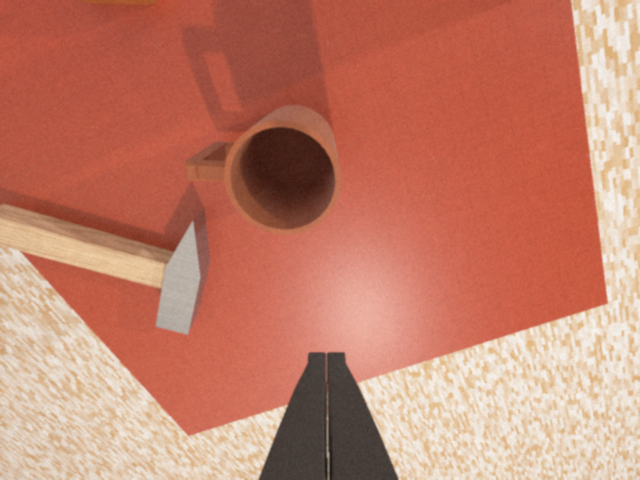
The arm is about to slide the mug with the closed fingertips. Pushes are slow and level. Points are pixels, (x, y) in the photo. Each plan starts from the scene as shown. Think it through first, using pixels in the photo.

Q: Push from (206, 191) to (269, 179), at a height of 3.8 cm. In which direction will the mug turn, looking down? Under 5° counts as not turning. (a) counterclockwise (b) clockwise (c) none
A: Center of mass: (282, 159)
Looking along the push, its line passes 1.5 cm right of the center of mass.
Pushing on the right turns it counterclockwise.
Answer: a

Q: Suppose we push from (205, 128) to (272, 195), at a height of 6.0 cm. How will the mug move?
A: Center of mass: (282, 159)
Looking along the push, its line passes 2.1 cm right of the center of mass.
Pushing on the right turns it counterclockwise.
Answer: It slides, and turns counterclockwise by about 55° (seen from above).
